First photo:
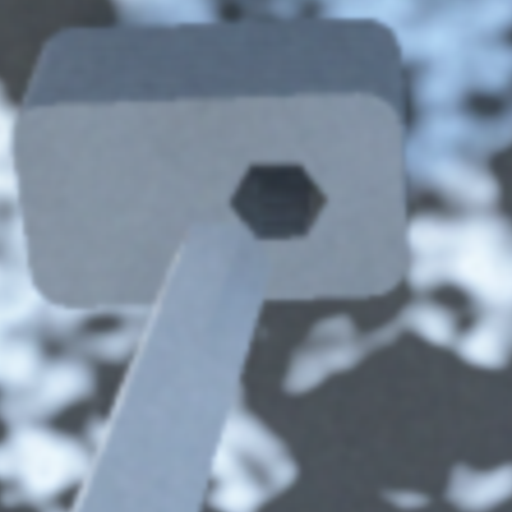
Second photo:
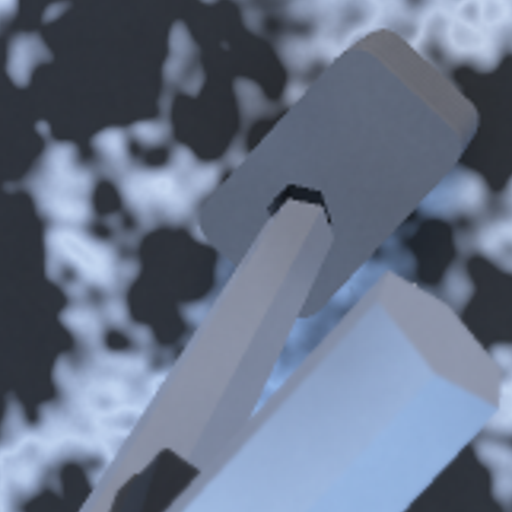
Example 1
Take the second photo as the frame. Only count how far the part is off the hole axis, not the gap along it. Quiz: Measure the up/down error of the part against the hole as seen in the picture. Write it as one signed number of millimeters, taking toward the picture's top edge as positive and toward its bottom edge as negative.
+1.5 mm

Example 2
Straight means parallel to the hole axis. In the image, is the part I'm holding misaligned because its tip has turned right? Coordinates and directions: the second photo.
No

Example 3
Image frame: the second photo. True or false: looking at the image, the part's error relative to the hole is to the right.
True

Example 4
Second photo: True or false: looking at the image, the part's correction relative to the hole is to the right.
False
